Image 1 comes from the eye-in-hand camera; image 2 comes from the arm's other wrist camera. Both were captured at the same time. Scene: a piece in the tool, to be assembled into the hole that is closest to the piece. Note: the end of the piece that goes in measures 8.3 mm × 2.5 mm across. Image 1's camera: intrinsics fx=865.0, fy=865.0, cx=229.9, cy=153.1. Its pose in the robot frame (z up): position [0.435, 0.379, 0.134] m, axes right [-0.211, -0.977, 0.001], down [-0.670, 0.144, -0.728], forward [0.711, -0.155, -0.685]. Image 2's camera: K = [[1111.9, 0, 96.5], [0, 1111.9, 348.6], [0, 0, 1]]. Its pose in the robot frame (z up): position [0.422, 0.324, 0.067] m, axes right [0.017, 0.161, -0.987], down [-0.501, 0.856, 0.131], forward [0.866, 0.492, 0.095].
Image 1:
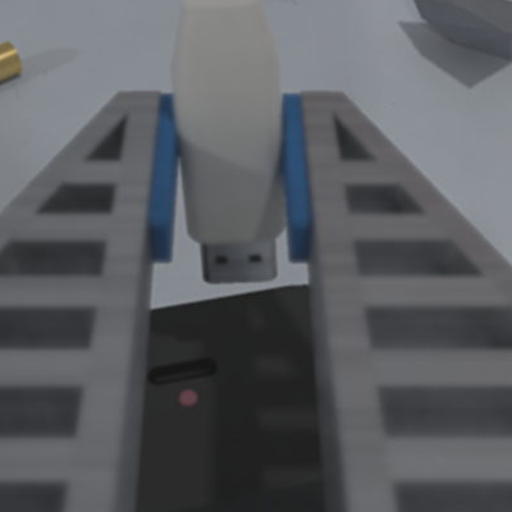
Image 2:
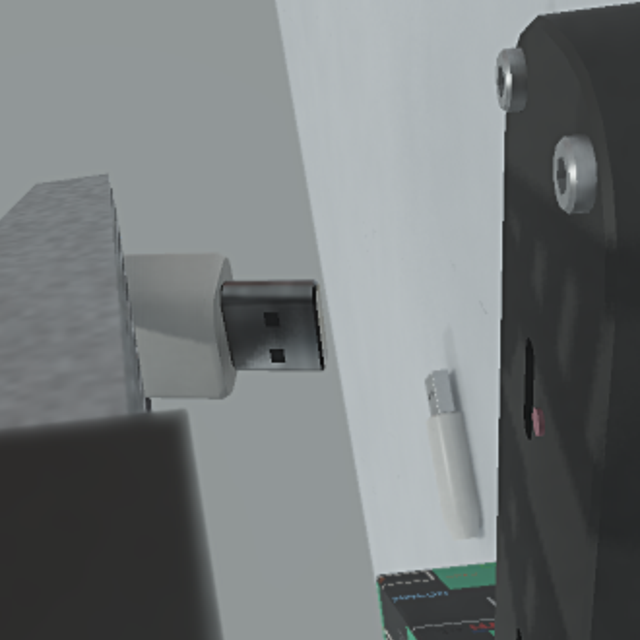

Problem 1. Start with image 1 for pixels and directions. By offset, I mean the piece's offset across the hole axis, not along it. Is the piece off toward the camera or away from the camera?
away from the camera
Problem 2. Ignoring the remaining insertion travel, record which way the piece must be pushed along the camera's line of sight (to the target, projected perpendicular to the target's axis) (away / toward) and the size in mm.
Toward, 1 mm
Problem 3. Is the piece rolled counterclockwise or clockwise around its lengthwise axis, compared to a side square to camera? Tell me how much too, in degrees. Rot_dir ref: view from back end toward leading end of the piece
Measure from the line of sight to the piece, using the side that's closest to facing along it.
2.2° clockwise
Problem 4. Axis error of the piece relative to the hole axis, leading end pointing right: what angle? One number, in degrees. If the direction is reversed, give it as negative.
1.9
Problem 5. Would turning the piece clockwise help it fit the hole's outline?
No.
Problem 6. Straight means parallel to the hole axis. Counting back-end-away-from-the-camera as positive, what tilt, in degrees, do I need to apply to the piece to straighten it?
-10.0 degrees
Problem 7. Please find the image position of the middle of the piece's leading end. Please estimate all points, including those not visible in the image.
x=240, y=277
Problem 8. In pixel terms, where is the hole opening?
x=182, y=371
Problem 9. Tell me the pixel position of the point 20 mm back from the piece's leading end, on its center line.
x=228, y=114
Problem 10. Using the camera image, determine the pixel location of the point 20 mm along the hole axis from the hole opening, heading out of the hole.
x=172, y=251
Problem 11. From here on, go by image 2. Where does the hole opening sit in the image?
x=528, y=389
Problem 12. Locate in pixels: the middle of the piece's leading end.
x=322, y=326
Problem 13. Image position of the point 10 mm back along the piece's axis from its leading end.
x=189, y=326
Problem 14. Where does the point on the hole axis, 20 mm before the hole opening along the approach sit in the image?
x=259, y=409
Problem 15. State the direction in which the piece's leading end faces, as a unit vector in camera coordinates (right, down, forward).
[0.94, 0.01, -0.33]
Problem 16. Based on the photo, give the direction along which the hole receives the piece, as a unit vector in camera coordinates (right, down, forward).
[0.98, -0.08, -0.18]
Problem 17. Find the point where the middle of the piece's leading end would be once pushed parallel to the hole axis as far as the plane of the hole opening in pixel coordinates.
x=533, y=308
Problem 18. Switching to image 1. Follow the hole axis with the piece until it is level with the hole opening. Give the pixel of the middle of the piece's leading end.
x=241, y=363
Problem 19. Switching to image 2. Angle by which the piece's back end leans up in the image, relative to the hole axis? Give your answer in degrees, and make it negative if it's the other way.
5.1
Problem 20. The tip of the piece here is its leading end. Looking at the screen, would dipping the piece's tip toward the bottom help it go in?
No
